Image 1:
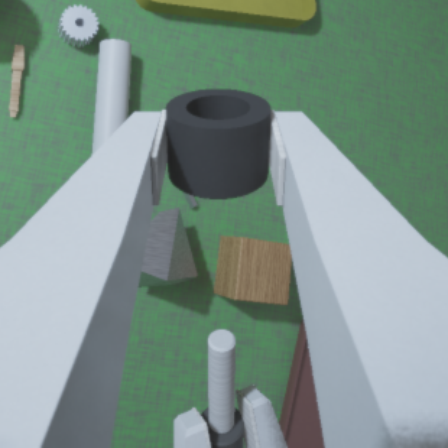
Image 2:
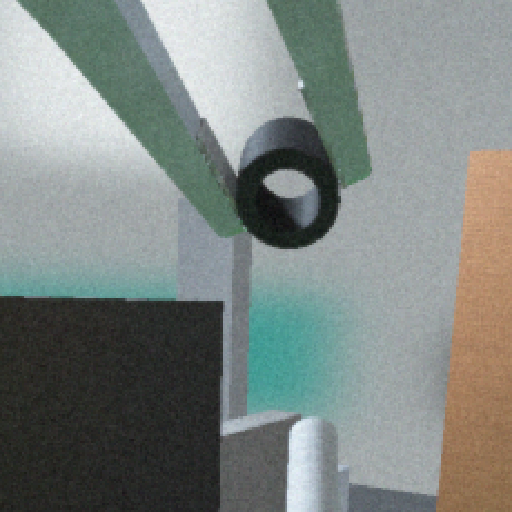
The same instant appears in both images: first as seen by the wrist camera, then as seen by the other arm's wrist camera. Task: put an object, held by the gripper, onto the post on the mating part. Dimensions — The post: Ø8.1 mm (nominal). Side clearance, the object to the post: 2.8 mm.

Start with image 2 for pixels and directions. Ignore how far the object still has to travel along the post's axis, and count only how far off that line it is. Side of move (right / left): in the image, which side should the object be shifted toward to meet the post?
Right
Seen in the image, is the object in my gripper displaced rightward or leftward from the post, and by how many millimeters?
Leftward, 6.6 mm
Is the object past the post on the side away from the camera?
No
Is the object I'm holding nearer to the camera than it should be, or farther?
It's nearer than it should be.
